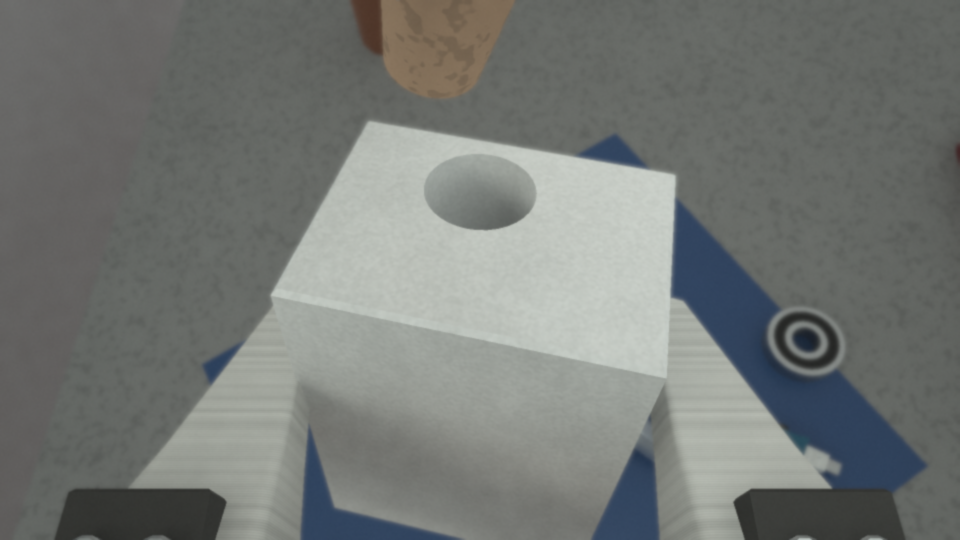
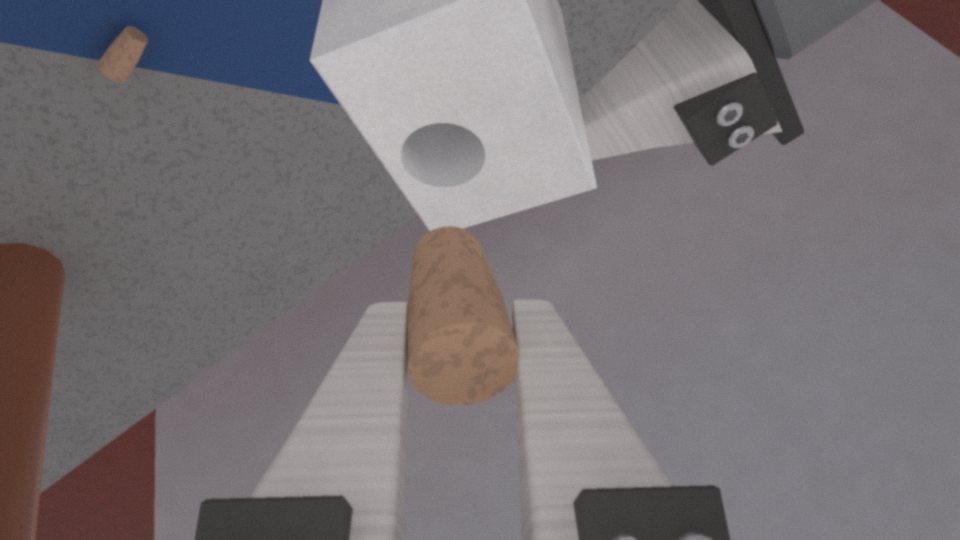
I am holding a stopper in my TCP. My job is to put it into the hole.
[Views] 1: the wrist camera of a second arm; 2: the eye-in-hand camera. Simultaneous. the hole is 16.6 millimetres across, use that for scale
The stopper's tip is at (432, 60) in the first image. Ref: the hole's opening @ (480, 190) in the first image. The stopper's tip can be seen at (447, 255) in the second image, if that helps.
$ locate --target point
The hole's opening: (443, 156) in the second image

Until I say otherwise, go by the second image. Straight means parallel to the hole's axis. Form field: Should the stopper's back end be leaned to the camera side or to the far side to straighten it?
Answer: The back end should be leaned 16° to the far side.

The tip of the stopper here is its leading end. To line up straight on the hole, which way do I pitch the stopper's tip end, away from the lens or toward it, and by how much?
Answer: Toward the lens, 16°

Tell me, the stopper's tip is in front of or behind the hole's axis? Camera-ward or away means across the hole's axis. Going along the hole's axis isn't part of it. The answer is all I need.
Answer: Behind

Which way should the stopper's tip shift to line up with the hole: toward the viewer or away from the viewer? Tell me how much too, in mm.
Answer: Toward, 8.1 mm

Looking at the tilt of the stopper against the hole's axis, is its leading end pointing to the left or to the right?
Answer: Left
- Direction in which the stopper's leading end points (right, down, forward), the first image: [-0.21, 0.46, 0.86]
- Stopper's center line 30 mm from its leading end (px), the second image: (464, 366)
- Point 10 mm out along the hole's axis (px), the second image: (443, 192)
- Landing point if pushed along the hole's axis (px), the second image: (447, 186)
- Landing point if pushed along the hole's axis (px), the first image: (433, 169)

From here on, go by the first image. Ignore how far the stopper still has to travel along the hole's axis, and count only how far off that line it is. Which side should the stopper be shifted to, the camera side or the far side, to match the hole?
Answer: The camera side, 4.2 mm.

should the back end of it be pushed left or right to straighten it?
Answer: left

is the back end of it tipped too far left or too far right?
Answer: right
